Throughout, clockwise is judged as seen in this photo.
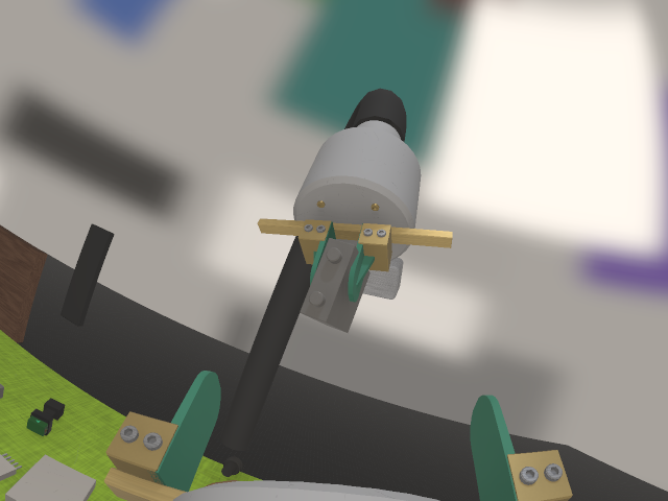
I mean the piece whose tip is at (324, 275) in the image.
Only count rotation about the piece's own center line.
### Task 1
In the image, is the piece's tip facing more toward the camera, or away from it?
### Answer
toward

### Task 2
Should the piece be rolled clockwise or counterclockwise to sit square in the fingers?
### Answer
counterclockwise

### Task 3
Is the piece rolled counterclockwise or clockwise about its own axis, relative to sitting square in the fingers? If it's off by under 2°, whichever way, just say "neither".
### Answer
clockwise
